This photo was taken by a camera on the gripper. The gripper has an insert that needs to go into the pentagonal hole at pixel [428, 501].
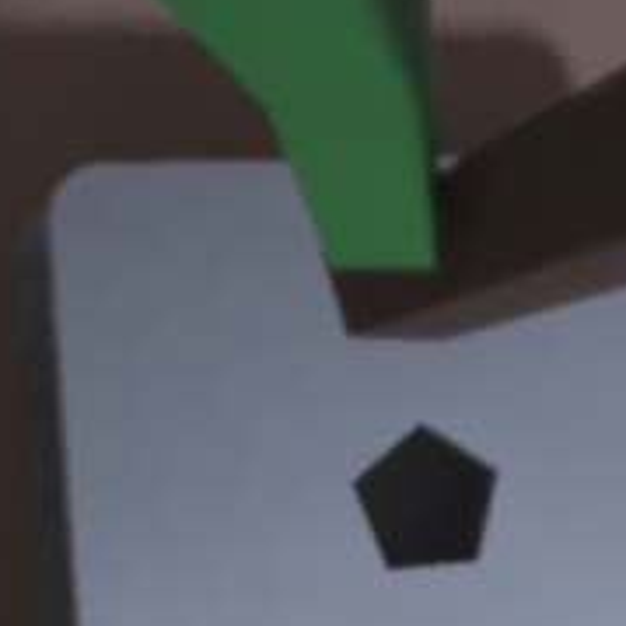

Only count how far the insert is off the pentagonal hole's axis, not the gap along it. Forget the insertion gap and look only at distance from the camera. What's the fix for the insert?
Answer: Move it away from the camera.

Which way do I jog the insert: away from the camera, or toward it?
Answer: away

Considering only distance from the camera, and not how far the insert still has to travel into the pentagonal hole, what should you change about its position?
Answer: Move it farther from the camera

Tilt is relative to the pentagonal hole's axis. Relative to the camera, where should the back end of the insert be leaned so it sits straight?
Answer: Away from the camera

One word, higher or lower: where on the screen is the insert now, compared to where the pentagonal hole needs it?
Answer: higher

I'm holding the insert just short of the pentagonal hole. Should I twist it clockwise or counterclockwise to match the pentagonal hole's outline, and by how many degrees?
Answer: Counterclockwise, 5 degrees.

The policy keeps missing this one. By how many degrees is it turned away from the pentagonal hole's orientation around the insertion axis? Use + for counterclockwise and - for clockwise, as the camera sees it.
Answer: -5°

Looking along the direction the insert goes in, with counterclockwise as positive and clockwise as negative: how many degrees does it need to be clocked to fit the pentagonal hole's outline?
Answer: 5°
